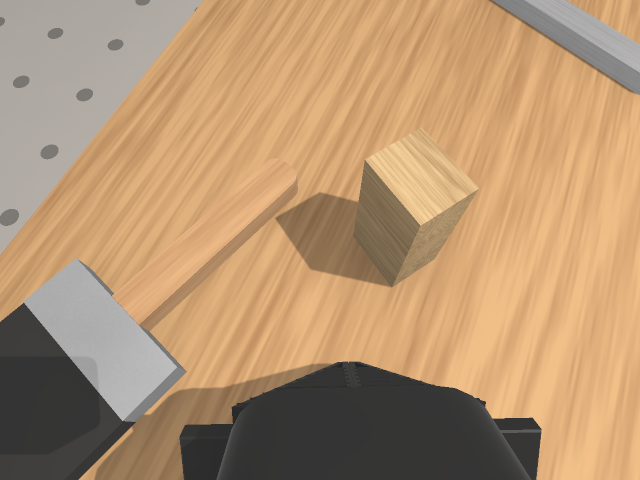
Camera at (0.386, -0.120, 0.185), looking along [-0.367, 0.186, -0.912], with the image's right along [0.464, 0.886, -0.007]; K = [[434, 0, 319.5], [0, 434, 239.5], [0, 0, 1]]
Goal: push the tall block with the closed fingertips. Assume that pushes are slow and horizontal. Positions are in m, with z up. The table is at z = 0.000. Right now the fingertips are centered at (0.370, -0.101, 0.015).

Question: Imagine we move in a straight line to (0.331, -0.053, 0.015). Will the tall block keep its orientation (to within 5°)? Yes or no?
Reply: No
